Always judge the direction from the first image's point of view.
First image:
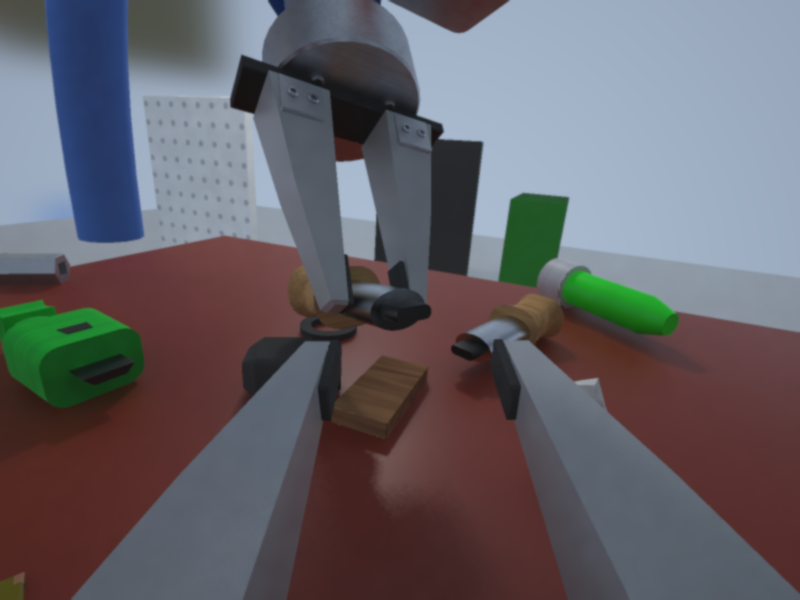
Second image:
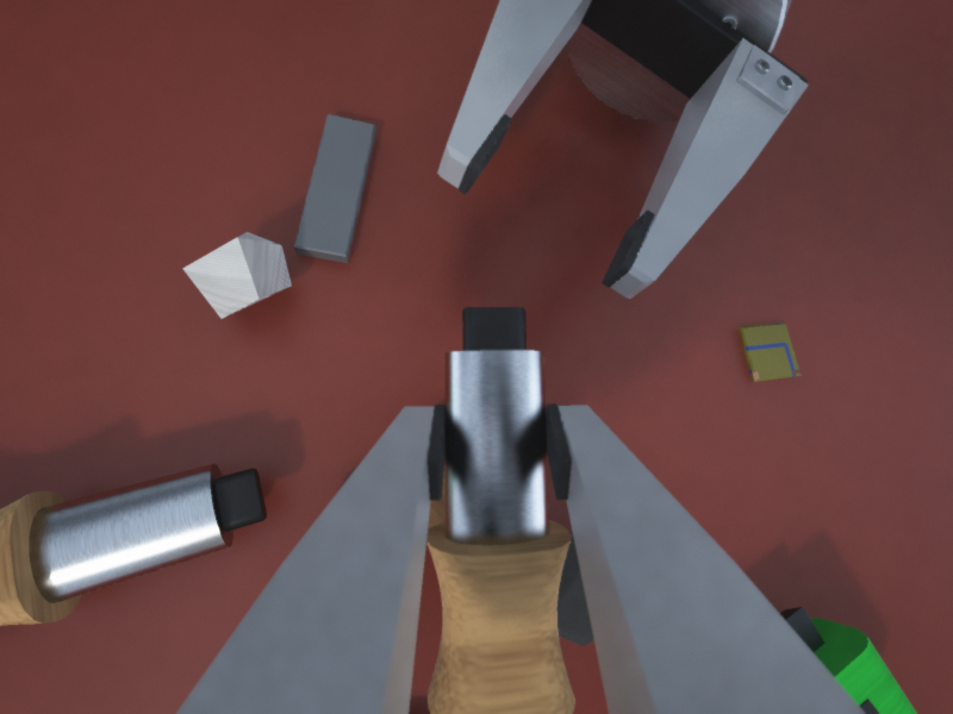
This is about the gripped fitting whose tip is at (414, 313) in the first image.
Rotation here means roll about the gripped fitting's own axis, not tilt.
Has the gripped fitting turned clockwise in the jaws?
no

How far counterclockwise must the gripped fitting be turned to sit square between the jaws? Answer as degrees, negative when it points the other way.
-10
